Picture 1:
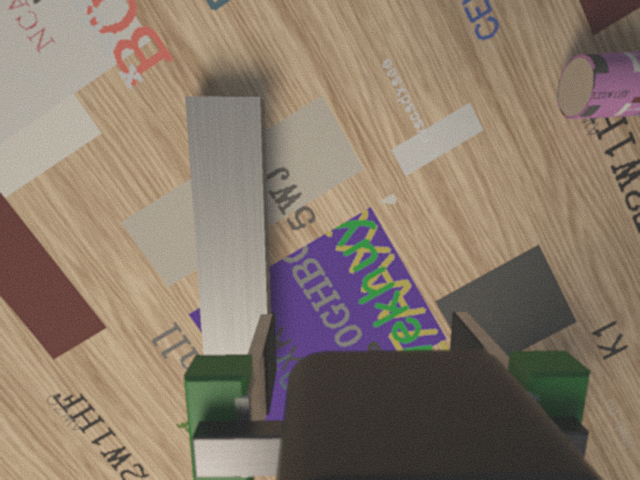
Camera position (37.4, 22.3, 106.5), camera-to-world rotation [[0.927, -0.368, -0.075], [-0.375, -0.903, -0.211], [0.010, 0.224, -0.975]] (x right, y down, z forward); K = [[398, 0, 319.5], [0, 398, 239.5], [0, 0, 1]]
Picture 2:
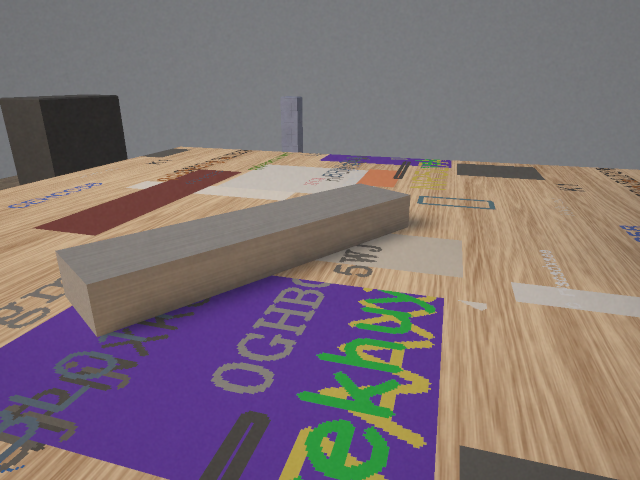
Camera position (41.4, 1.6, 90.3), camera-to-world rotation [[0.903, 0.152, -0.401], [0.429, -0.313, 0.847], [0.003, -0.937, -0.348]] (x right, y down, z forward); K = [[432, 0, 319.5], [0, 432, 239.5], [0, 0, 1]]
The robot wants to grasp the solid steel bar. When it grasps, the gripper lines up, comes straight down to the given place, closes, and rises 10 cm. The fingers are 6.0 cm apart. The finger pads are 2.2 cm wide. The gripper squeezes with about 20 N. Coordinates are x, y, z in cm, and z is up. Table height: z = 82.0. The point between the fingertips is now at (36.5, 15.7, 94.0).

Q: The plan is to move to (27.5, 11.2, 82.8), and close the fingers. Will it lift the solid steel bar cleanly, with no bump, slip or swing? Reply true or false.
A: false
